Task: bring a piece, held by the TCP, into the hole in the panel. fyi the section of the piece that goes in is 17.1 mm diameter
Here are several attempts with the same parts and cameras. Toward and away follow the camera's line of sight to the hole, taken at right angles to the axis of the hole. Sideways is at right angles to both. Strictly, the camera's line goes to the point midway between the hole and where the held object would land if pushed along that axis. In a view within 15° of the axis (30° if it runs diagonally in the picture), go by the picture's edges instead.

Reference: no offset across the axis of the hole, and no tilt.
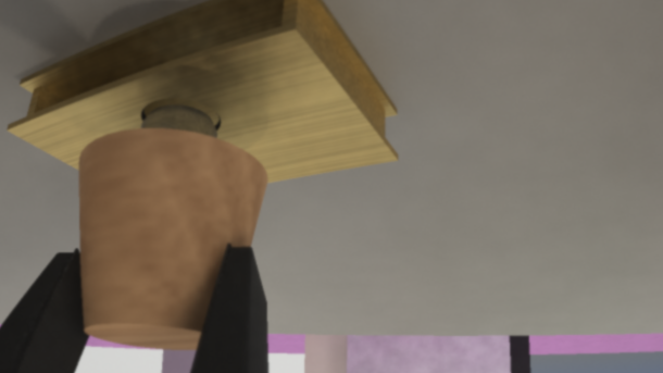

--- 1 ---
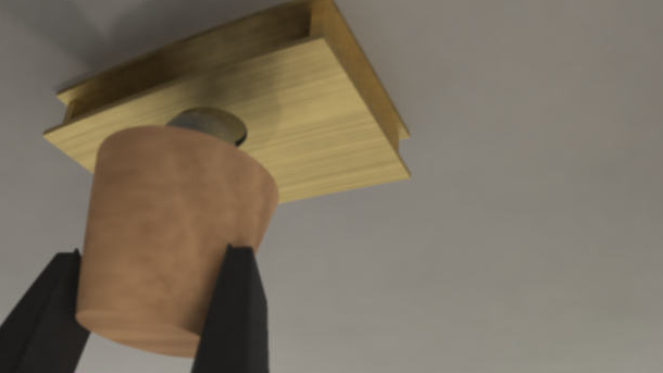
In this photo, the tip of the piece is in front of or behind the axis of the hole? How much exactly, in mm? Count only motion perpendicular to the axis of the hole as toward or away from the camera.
5.9 mm in front
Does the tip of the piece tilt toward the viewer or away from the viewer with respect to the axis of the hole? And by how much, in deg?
2° toward

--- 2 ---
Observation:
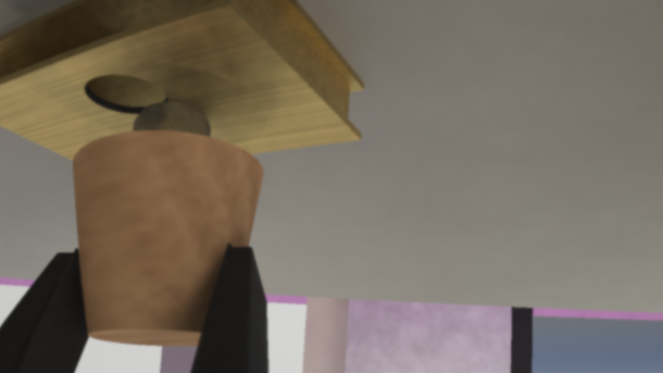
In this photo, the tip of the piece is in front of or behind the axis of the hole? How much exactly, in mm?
5.4 mm behind
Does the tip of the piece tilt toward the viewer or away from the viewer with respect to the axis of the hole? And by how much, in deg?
3° away

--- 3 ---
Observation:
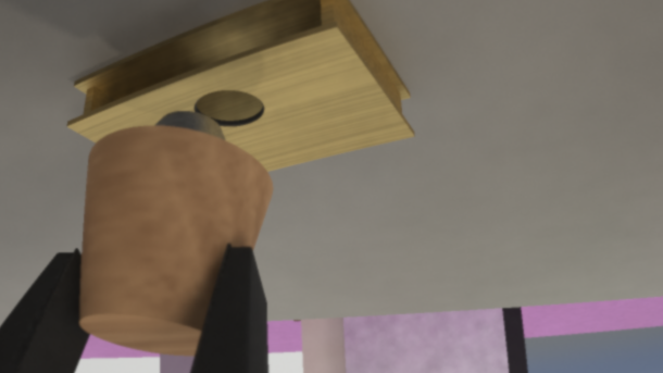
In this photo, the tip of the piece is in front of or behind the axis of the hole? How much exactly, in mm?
13.2 mm in front
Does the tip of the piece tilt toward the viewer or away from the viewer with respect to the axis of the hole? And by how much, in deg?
4° away

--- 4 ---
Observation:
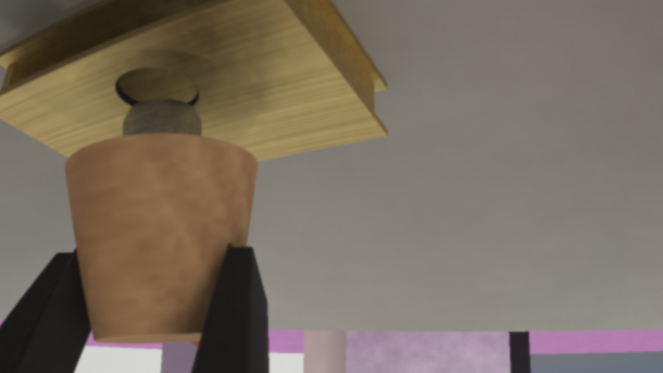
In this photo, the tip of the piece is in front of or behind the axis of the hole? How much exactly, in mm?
4.6 mm behind
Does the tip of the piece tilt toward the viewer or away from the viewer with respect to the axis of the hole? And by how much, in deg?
5° toward

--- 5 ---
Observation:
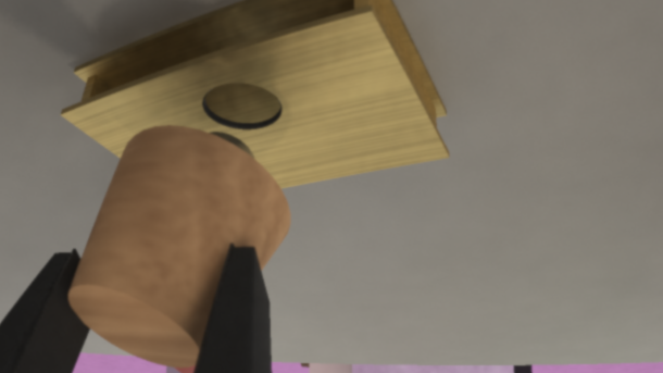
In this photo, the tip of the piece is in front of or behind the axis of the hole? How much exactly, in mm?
9.7 mm behind
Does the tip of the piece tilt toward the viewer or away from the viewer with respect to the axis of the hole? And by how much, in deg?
10° away
